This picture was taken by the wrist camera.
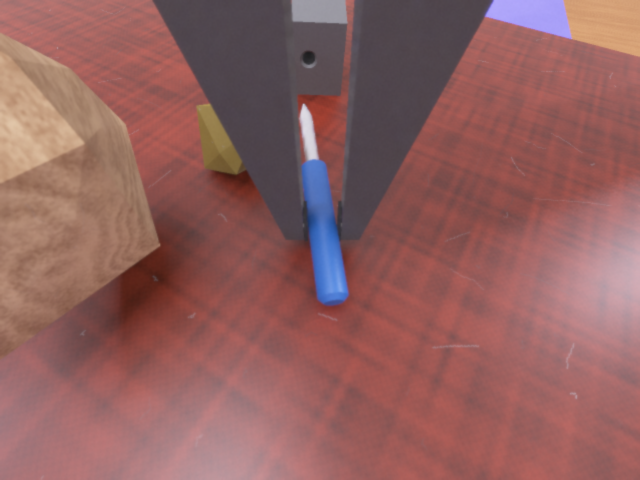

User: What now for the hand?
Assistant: Tilt the grasped workpiece's rear end 8° left and 8° towards the camera, pivoting on its tip. Shift the grasped workpiece 1.2 mm right. Then push it straight in.
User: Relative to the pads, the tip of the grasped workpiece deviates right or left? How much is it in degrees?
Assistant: Left, 8°
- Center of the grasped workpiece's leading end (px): (303, 104)
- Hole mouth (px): (308, 59)
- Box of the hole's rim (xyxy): [302, 52, 315, 65]
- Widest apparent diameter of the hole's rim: 13 px
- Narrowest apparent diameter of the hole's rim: 13 px
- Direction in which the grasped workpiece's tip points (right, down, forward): [-0.13, -0.89, 0.44]
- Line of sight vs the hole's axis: 27°
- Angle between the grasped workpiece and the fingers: 98°
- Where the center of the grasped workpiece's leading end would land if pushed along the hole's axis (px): (306, 59)
